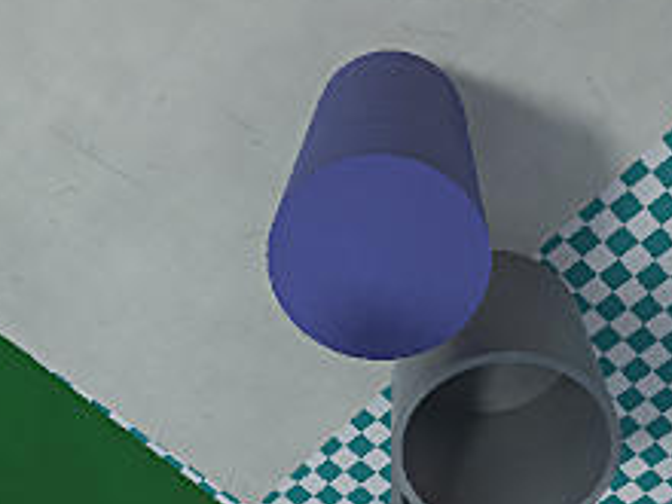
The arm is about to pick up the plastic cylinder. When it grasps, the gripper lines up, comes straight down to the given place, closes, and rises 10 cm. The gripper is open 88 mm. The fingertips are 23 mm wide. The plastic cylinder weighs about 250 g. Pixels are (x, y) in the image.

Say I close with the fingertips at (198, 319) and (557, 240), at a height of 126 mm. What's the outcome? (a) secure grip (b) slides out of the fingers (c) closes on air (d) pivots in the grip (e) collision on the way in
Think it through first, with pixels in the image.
Way in: clear.
Between the pads: nothing. They close 6 mm short of it.
Answer: c
